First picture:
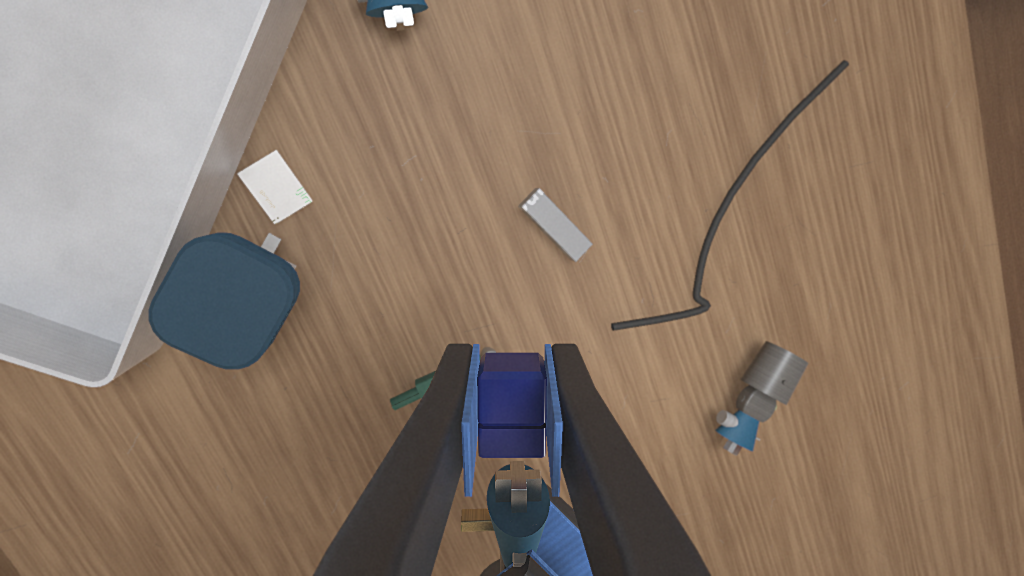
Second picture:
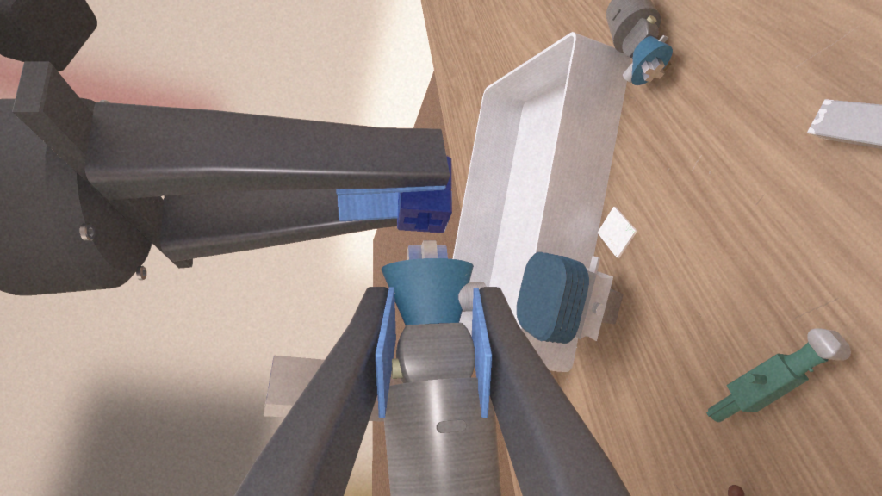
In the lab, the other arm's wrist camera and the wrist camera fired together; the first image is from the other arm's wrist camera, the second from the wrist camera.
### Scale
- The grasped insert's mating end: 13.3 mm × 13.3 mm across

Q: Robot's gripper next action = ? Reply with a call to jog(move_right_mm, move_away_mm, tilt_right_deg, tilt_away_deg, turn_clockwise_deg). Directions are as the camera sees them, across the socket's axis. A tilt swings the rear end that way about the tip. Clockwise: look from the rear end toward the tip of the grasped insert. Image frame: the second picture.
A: jog(-1.2, 1.7, -5, -1, -2)

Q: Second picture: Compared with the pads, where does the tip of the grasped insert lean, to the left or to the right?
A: Left

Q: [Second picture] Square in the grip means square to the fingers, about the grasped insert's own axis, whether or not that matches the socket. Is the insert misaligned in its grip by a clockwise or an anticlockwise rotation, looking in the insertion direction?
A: Clockwise

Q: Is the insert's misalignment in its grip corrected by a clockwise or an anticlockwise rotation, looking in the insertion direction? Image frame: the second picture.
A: Anticlockwise

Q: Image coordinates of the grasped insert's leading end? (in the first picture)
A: (518, 474)

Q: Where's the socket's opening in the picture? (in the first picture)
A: (512, 441)

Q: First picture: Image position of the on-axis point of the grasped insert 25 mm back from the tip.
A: (517, 544)

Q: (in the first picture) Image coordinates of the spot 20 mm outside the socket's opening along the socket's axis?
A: (512, 504)

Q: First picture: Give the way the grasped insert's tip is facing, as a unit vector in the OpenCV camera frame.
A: [0.00, -0.95, -0.30]

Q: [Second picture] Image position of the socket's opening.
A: (423, 221)

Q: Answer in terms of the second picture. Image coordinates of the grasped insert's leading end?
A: (426, 247)

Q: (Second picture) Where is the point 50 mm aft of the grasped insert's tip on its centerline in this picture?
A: (438, 398)

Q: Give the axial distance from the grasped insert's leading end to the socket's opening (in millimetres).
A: 10.8 mm

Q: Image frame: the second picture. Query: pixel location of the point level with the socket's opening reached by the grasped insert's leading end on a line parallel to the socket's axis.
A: (426, 219)

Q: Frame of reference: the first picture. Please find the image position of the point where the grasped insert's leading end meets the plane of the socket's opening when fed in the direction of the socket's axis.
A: (518, 440)

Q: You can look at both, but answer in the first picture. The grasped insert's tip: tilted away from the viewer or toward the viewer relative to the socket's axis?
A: Toward

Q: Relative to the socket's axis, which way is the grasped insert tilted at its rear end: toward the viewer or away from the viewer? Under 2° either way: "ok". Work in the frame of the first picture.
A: Away
